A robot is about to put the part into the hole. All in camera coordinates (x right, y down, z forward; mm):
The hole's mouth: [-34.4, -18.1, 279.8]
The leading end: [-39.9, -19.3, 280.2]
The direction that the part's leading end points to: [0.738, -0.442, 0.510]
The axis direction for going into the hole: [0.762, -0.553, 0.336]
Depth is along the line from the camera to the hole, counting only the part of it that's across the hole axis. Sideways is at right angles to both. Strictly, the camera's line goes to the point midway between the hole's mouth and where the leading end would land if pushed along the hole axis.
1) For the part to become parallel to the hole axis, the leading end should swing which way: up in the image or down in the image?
Up
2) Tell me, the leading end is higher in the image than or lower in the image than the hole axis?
Higher
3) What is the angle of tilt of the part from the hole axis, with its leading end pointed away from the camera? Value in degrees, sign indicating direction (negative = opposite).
10
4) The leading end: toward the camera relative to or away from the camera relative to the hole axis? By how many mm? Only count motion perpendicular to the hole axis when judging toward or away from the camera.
Away, 2.2 mm
